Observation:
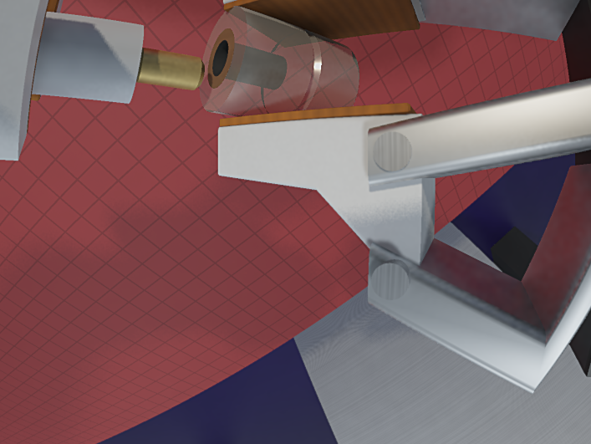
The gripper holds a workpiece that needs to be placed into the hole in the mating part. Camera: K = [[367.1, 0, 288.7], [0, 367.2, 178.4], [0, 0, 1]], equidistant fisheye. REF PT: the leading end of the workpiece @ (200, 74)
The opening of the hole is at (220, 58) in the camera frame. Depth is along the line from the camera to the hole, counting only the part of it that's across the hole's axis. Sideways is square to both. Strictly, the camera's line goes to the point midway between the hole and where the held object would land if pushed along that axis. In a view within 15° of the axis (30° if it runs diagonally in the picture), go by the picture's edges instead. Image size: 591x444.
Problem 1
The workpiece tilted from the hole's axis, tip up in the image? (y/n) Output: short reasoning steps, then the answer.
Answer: Tip at (200, 74)
20 mm back along its center line: (77, 56)
If it were straight, that would be at (78, 52)
The difference has a component of 4.8 px down in the image
At about 6.76 px/mm, that's 4.8 / 6.76 = 0.7 mm
Its rear end leans asin(0.7 / 20) = 2° that way, so its tip points up in the image
So: Yes
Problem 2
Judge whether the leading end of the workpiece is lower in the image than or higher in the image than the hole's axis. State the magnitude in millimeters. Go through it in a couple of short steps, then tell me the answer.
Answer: Tip at (200, 74), hole at (220, 58)
Gap along the axis ≈ 2.3 mm
Pushed straight in, it lands at (213, 77)
Its miss has a component of 20.3 px down in the image
Scale that way ≈ 6.07 px/mm
Offset = 20.3 / 6.07 = 3.3 mm
So: Lower, 3.3 mm
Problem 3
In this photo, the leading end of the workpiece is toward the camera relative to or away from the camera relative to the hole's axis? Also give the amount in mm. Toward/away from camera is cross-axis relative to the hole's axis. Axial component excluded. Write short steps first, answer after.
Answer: Tip at (200, 74), hole at (220, 58)
Gap along the axis ≈ 2.3 mm
Pushed straight in, it lands at (213, 77)
Its miss has a component of 1.8 px away from the camera
Scale that way ≈ 2.11 px/mm
Offset = 1.8 / 2.11 = 0.9 mm
So: Away, 0.9 mm
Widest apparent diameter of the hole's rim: 38 px
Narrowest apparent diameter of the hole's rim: 13 px
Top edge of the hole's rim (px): (225, 39)
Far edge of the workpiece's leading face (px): (197, 73)
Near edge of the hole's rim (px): (227, 59)
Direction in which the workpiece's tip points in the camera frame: [0.84, 0.06, 0.54]
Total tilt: 2 degrees
